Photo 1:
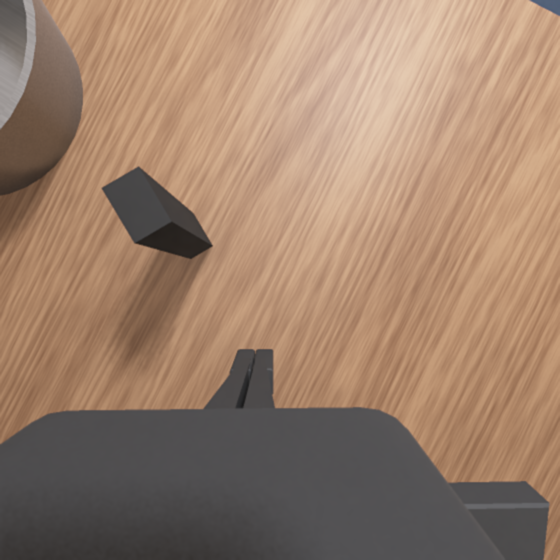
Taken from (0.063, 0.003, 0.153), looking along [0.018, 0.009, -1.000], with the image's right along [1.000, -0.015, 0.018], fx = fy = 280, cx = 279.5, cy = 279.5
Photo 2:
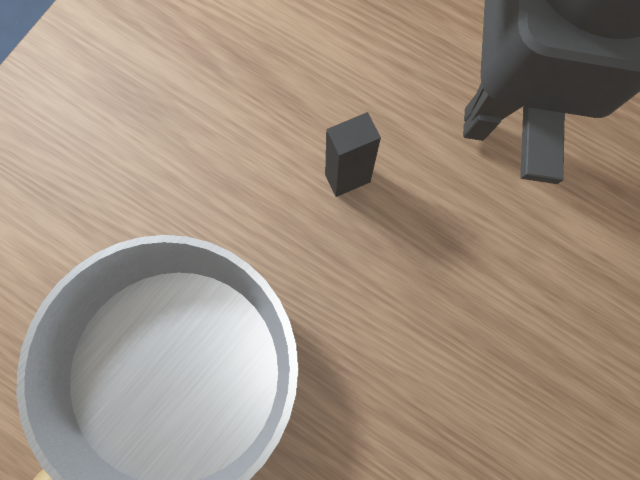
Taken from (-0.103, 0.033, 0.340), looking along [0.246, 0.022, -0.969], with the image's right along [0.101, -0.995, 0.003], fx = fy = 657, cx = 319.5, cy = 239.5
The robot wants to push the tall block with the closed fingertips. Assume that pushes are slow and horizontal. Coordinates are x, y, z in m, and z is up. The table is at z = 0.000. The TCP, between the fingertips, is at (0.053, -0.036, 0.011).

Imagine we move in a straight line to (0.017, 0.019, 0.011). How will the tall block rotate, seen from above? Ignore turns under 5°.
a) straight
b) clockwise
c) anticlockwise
b
